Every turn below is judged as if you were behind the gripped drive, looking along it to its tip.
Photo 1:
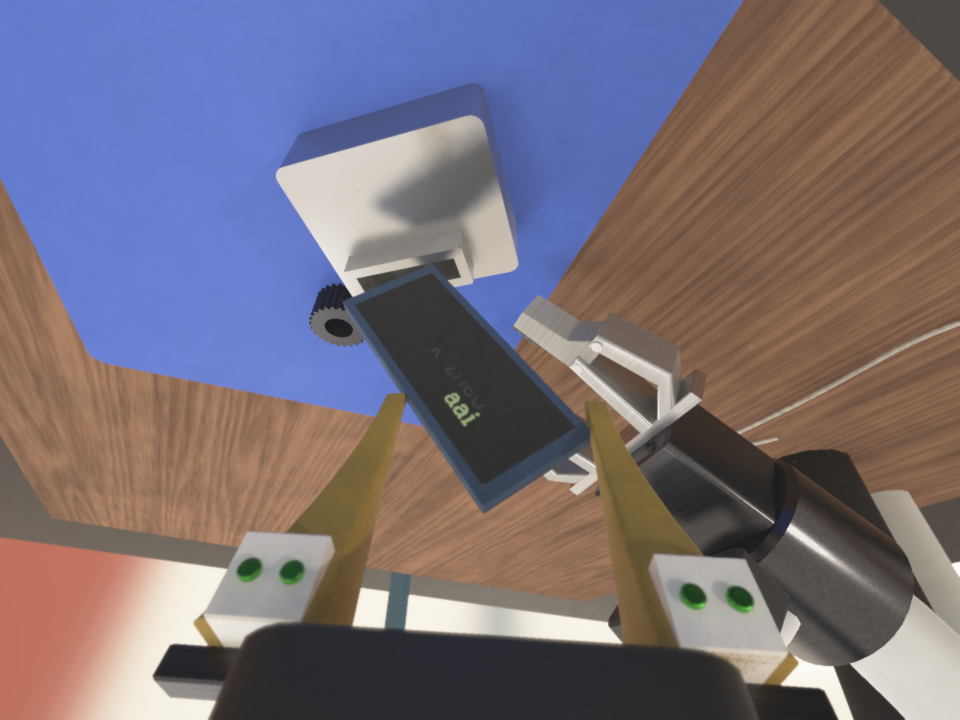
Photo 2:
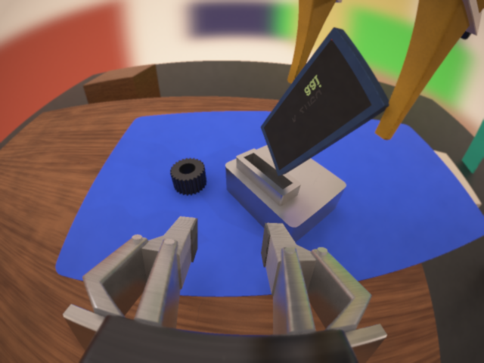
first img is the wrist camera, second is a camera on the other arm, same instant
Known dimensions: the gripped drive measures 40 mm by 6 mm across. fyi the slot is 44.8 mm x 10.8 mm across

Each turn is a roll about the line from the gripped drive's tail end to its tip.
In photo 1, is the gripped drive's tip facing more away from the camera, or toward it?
away
